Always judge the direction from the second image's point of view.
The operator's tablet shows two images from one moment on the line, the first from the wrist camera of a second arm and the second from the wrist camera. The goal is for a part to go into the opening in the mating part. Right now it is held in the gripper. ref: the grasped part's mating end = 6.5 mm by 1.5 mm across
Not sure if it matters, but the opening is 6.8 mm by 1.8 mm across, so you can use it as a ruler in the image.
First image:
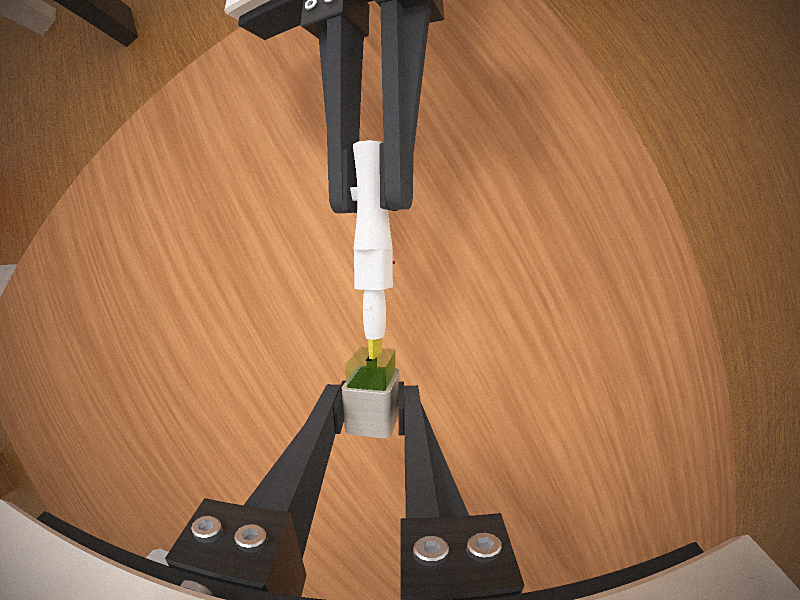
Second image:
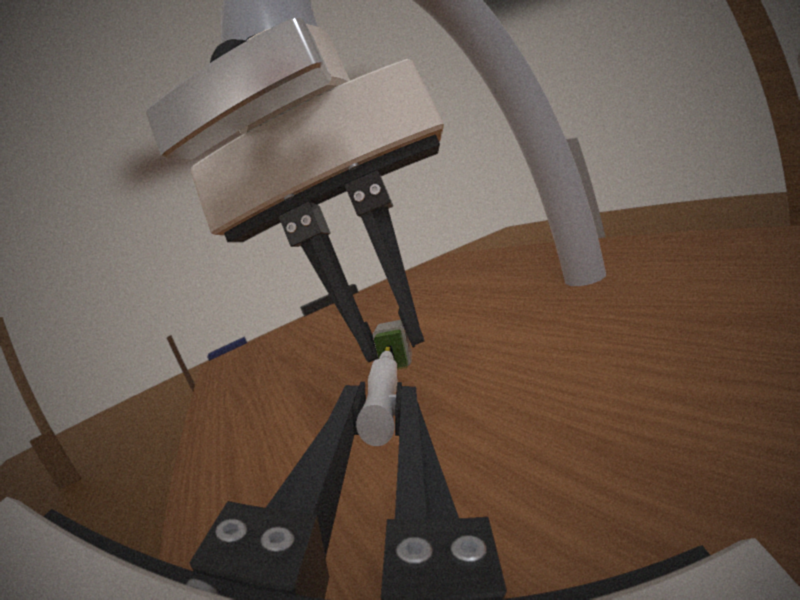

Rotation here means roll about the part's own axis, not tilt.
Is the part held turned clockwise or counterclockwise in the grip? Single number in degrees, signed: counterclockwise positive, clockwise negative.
0
